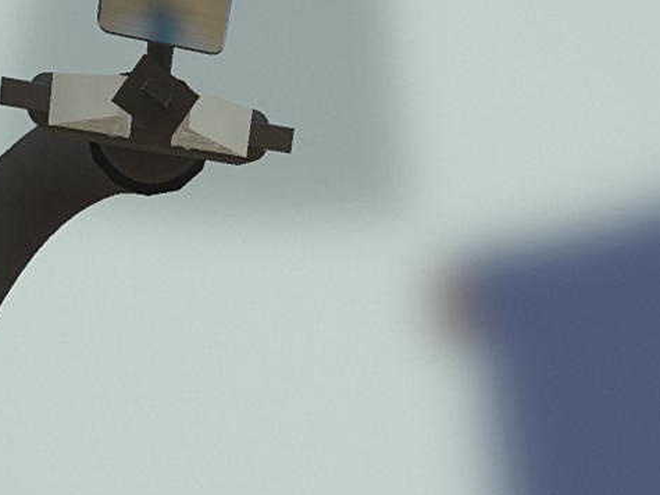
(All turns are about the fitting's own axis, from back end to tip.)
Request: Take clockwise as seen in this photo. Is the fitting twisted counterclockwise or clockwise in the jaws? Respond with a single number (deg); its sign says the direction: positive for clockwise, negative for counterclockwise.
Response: 28
